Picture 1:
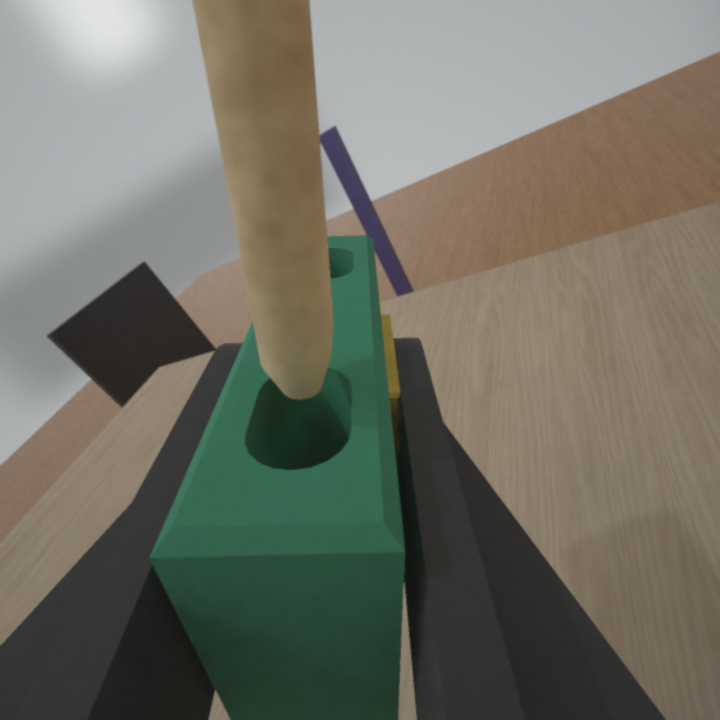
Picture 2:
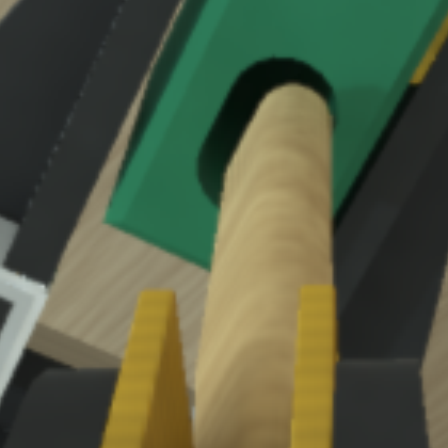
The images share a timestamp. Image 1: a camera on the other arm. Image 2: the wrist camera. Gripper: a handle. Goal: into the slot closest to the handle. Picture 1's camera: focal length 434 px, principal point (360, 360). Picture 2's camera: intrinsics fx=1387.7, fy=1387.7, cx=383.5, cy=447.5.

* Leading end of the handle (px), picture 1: (304, 376)
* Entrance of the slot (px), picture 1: (302, 409)
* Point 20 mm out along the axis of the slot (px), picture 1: (271, 186)
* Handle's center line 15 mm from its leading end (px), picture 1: (284, 216)
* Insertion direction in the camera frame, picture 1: [0.03, 0.84, 0.54]
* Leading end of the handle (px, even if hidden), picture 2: (279, 133)
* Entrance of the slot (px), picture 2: (266, 141)
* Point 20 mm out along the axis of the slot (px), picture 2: (257, 241)
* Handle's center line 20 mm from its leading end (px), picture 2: (271, 236)
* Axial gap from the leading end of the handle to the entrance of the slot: 2.4 mm
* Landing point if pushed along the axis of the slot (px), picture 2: (279, 123)
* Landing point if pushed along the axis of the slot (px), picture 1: (306, 396)

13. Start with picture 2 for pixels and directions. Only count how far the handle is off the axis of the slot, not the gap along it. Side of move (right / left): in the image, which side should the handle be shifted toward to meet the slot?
Left

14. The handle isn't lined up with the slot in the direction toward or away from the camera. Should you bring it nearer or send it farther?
Farther

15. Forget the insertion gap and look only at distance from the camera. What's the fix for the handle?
Move it away from the camera.

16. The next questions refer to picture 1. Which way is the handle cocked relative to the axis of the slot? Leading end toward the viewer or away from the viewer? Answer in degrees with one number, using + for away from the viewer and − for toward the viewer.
0
